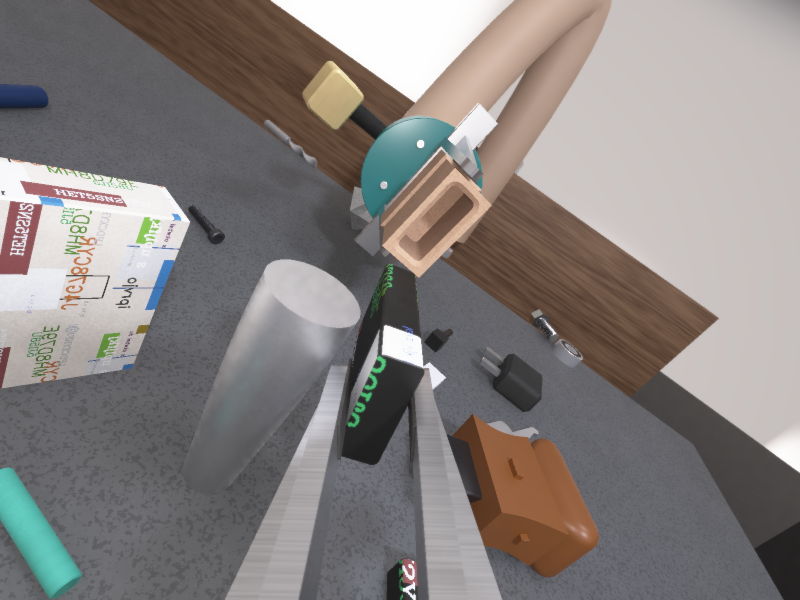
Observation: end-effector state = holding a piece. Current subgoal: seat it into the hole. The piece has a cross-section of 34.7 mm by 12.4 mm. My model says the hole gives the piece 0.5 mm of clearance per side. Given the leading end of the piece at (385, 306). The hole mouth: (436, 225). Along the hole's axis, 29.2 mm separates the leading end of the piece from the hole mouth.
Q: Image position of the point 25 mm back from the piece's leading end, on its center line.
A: (382, 338)

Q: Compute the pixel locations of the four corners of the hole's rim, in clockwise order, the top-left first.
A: (454, 184), (476, 205), (418, 264), (396, 245)

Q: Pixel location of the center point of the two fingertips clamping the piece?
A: (380, 375)

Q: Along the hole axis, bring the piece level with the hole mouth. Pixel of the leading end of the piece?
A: (386, 278)

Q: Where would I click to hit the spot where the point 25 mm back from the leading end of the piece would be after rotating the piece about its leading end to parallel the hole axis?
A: (383, 338)

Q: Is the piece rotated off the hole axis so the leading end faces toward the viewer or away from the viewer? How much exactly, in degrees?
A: 0°

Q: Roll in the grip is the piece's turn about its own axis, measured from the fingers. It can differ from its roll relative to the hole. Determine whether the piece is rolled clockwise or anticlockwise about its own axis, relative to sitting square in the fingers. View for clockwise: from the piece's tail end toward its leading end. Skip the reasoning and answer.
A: clockwise

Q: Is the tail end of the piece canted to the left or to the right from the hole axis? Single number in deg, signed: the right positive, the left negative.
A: 0

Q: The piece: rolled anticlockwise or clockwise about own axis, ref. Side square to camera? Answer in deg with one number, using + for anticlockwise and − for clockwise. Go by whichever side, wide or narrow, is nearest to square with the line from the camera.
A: -18

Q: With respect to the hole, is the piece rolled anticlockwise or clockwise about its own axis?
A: anticlockwise

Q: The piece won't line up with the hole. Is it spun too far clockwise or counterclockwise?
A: It's spun 20° too far counterclockwise.

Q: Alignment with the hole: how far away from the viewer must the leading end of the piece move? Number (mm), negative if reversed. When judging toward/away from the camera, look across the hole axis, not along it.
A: -22

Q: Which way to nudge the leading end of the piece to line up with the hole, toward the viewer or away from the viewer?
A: toward

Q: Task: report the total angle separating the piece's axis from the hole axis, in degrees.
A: 0
